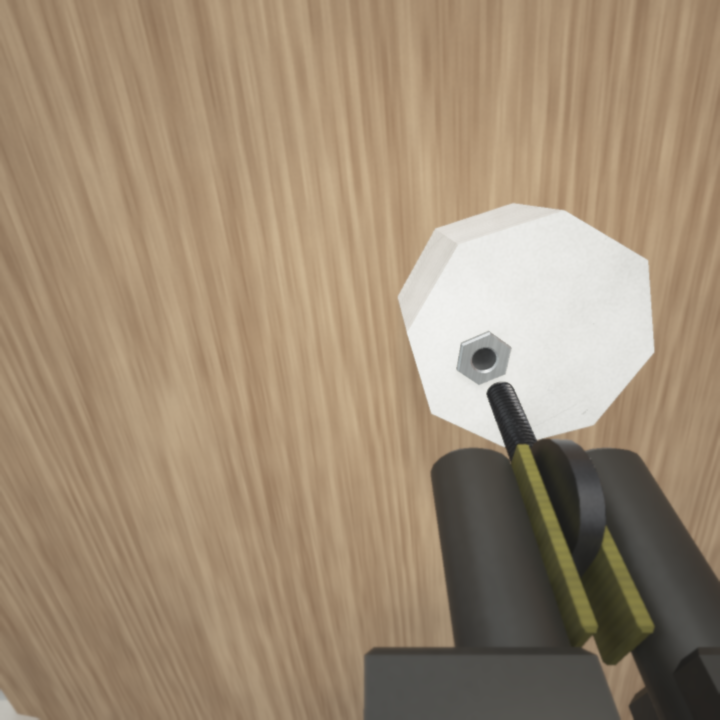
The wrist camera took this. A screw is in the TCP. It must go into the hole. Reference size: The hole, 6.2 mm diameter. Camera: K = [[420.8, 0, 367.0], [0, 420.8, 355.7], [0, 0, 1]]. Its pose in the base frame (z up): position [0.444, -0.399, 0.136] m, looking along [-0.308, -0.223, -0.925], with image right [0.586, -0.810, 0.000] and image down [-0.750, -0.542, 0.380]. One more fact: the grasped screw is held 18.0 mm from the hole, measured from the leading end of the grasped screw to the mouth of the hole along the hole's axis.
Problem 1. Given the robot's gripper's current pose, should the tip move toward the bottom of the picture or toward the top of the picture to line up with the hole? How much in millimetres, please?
down, 0.4 mm
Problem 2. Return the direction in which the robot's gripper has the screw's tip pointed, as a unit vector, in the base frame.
[0.18, 0.14, -0.97]
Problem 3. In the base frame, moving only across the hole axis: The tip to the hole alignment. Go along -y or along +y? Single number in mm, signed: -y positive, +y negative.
+1.4
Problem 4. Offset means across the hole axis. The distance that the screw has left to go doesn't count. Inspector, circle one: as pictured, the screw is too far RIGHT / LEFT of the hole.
Left
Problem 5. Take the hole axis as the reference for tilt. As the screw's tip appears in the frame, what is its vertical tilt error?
Tip tilted up
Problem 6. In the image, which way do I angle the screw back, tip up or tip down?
Tip down
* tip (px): (499, 391)
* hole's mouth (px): (484, 360)
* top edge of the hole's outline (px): (485, 348)
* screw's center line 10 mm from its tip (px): (513, 424)
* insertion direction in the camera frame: [0.00, -0.38, 0.92]
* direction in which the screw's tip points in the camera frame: [-0.01, -0.58, 0.82]
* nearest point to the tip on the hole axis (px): (506, 392)
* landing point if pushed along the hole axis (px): (479, 358)
